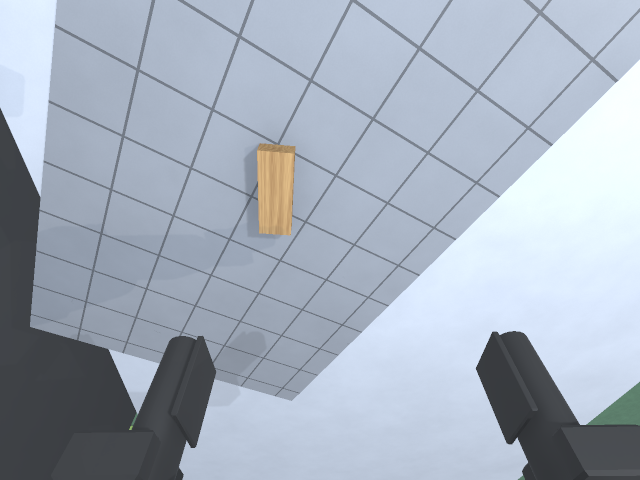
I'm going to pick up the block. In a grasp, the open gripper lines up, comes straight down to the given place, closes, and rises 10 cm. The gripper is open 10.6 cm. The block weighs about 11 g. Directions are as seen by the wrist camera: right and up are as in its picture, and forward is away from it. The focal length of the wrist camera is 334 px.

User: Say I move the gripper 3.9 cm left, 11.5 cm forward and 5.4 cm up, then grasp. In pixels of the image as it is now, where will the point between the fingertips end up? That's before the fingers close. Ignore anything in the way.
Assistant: (281, 225)

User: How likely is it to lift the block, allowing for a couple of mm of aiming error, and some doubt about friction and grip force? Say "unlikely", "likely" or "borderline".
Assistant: borderline

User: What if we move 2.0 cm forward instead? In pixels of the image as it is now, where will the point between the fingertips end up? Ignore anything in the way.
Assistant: (342, 337)

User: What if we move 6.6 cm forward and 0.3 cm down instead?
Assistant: (337, 319)

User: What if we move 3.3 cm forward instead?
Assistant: (340, 329)

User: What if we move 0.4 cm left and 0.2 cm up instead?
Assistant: (336, 347)

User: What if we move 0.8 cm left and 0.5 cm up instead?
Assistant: (325, 339)

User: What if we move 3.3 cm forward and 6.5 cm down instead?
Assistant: (340, 461)

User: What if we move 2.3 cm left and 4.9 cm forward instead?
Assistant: (296, 321)

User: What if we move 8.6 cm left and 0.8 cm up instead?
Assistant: (125, 331)
